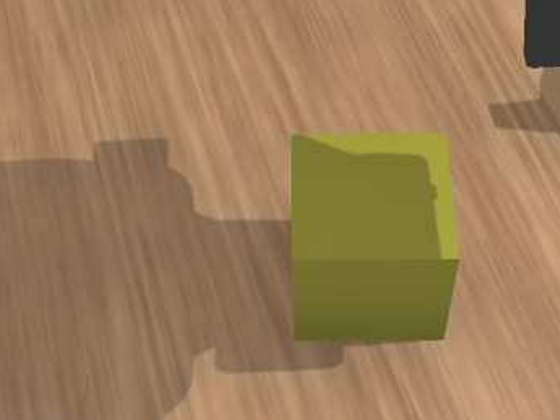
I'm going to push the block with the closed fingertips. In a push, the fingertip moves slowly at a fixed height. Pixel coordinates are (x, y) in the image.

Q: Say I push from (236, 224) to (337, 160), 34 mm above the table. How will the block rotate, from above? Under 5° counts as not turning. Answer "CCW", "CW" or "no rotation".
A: CW
